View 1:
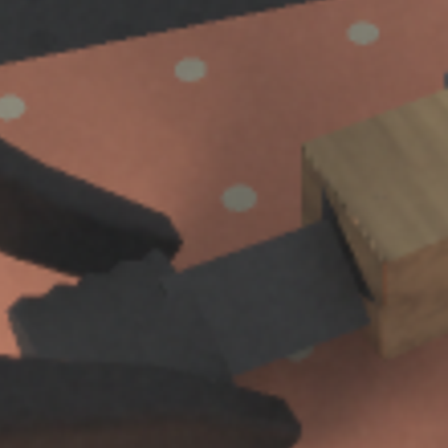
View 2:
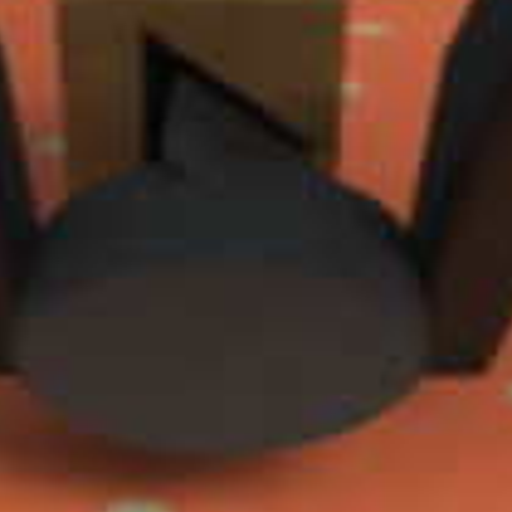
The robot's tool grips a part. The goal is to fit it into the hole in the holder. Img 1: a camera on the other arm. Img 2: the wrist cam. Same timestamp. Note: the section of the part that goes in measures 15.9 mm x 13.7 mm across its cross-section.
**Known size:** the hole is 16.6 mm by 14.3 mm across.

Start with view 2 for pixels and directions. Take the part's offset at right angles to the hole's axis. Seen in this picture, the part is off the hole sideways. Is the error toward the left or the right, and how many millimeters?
Toward the right, 2.6 mm
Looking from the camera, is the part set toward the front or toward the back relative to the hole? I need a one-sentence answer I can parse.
It is set toward the back.
